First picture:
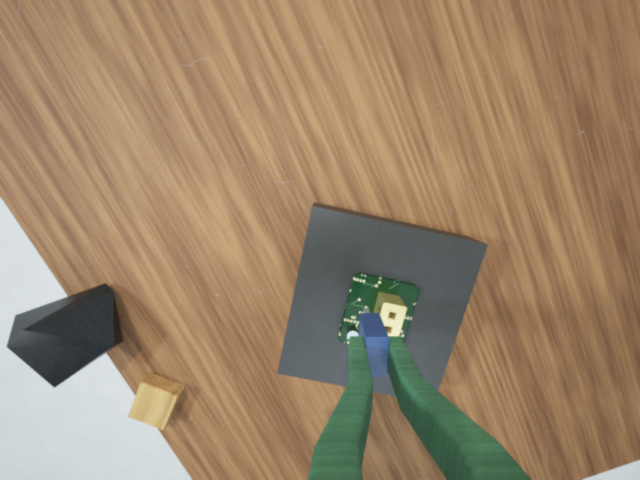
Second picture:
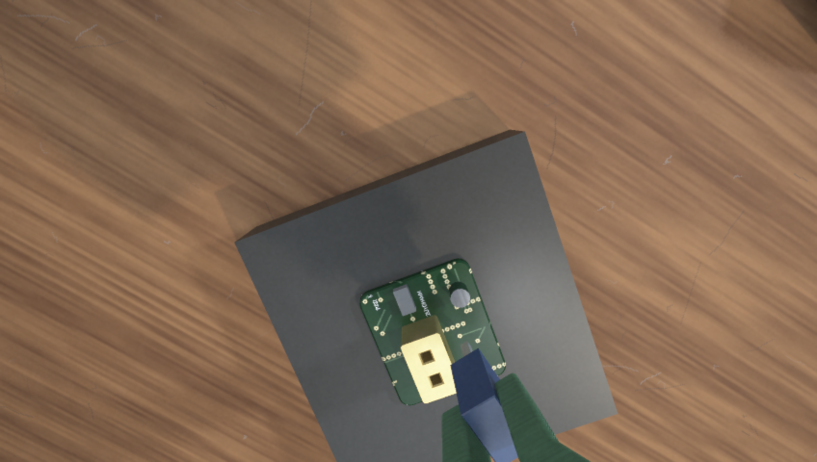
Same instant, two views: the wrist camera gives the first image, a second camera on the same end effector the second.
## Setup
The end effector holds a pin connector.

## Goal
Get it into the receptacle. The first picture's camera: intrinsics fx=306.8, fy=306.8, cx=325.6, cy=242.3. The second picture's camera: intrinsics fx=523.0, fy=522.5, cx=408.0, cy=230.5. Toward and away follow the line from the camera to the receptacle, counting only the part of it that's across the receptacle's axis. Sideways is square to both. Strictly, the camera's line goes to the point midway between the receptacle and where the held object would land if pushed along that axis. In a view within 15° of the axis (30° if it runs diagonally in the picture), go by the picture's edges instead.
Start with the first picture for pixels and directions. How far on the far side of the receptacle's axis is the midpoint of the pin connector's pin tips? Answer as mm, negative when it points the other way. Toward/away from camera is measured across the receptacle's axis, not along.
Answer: -7.3

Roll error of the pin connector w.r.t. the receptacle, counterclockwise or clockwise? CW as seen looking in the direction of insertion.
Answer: Counterclockwise

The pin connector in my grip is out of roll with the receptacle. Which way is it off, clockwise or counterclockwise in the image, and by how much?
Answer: Counterclockwise, by 12°.

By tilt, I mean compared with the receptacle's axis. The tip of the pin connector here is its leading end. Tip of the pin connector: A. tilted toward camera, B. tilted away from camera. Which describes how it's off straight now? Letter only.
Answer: B

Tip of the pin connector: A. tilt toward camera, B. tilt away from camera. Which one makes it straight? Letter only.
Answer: A

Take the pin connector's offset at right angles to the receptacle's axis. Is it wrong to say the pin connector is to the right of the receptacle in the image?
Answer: Yes

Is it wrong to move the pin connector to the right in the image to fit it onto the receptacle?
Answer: No
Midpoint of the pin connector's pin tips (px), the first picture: (365, 317)
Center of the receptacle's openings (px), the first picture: (390, 322)
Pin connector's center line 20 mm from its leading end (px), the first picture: (370, 336)
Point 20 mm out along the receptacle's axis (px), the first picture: (399, 343)
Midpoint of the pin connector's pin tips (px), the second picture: (472, 356)
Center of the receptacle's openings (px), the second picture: (431, 368)
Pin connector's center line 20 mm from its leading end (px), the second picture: (484, 392)
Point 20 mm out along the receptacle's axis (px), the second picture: (434, 404)
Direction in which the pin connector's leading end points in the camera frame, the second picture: [-0.03, -0.24, 0.97]
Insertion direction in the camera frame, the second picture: [0.00, -0.21, 0.98]
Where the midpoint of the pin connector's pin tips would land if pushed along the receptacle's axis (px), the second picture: (472, 355)
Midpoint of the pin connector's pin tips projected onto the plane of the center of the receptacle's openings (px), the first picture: (365, 317)
